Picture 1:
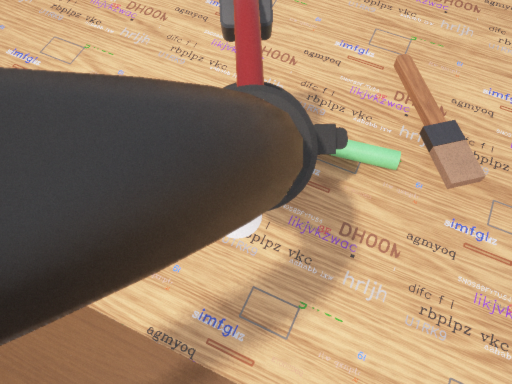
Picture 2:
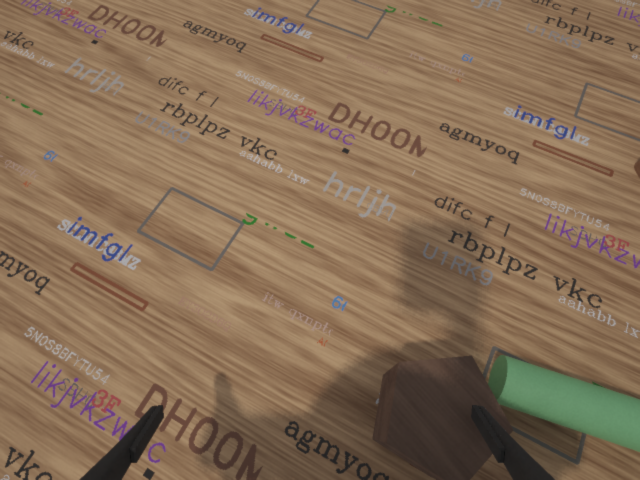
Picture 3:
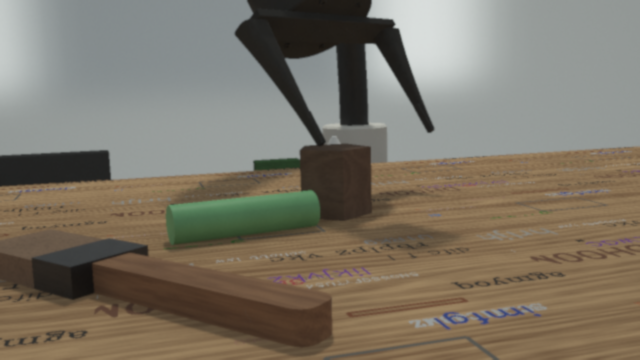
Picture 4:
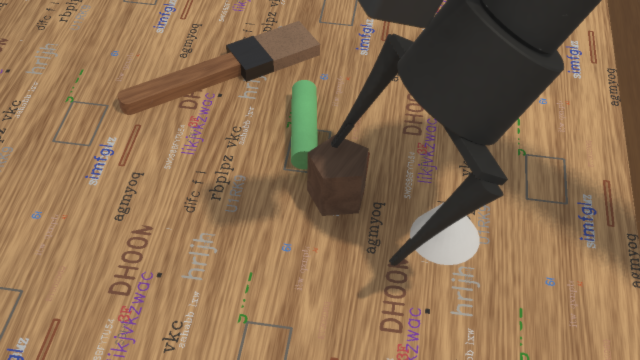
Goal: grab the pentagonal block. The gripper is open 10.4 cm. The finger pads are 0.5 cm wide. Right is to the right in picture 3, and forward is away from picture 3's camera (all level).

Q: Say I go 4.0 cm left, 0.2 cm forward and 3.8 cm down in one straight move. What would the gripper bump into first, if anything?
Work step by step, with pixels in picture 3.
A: Path of the gripper's tip: [381, 137] to [320, 196]
Height above the table: 4.3 cm to 0.5 cm
After 0.3 cm, a finger hits the pentagonal block at [318, 149].
Answer: The pentagonal block
